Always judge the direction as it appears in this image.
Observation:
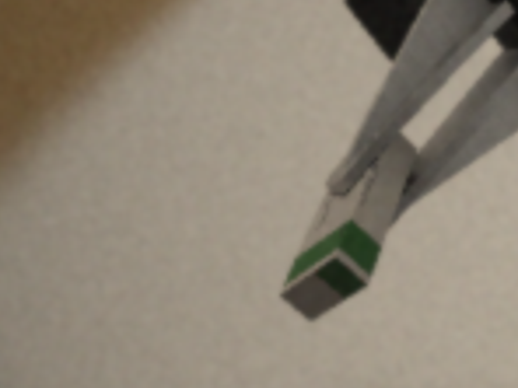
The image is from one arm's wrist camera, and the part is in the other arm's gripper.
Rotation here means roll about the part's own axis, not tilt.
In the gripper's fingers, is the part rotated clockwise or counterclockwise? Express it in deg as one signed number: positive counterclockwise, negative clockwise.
5
